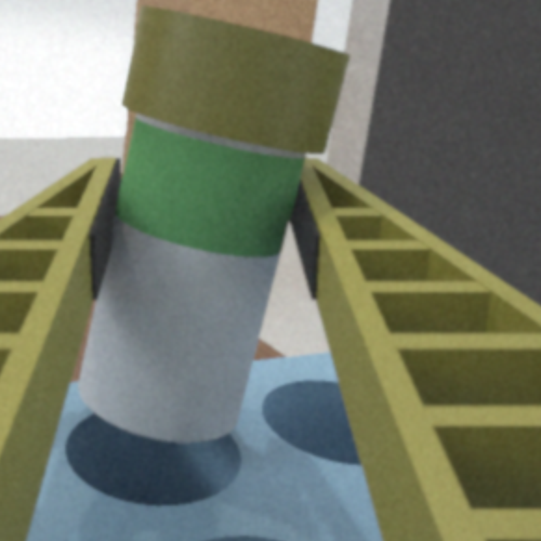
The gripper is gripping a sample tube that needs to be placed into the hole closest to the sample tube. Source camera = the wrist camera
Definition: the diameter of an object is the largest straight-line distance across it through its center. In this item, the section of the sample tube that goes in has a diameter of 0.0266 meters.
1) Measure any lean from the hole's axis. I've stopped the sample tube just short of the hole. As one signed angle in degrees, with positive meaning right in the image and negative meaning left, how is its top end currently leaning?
7°

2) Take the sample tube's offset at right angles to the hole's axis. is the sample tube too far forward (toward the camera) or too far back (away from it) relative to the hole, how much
too far back, 7.0 mm

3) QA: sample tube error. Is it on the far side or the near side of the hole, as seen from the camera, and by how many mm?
Far side, 7.0 mm

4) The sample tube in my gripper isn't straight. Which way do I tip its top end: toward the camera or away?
Toward the camera.

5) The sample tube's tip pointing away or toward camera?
toward

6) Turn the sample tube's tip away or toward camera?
away
